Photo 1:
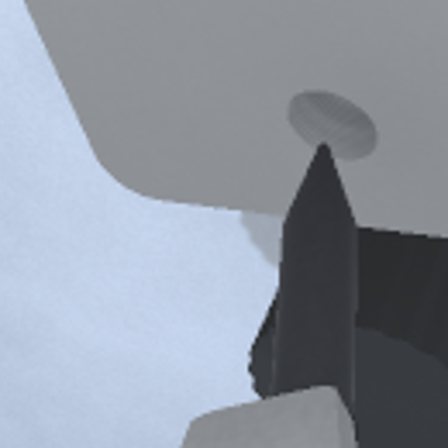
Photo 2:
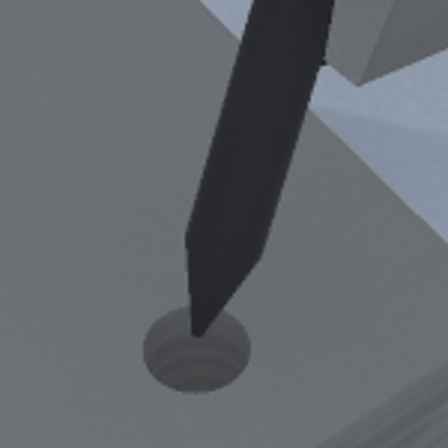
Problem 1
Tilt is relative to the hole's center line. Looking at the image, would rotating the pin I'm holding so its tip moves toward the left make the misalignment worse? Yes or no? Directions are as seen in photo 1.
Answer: Yes
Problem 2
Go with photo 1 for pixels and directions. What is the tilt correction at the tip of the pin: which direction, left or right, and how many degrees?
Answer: Right, 16.0°
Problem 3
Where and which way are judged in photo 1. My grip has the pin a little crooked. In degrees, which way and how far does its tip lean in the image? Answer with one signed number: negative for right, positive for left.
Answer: 16.0°
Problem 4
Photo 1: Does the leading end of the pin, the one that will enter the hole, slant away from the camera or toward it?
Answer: away
